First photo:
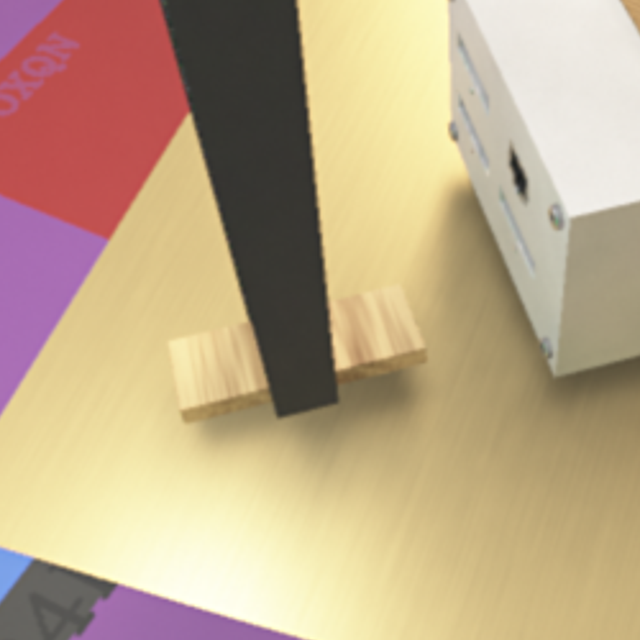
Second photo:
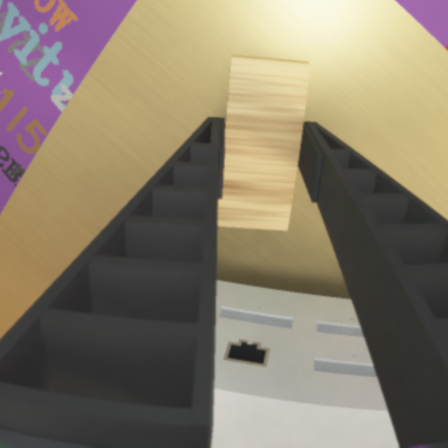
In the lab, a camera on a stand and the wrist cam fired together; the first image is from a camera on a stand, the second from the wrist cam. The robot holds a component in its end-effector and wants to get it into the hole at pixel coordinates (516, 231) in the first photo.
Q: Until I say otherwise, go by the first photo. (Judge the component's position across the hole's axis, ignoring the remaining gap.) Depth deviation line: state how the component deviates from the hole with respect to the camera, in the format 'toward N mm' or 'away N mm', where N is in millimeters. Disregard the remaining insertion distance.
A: away 8.6 mm
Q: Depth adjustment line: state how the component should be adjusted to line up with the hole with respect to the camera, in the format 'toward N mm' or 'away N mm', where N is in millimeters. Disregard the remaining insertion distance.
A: toward 8.6 mm
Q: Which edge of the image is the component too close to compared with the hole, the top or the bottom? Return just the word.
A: bottom
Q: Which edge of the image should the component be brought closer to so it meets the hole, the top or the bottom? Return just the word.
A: top
